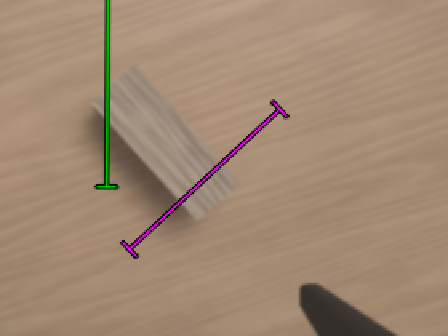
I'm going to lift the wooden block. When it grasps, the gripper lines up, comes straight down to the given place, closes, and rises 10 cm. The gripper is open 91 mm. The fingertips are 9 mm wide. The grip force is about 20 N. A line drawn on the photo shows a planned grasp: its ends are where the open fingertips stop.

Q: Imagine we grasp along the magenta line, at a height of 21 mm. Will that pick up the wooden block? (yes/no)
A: yes
